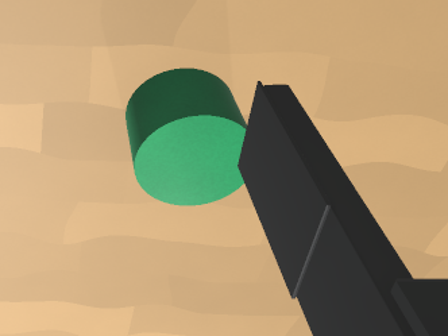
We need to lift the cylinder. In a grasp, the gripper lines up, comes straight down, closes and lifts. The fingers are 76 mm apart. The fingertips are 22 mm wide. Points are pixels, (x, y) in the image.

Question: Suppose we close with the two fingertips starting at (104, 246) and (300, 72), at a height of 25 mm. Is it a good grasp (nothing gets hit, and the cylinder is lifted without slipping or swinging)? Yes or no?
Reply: No
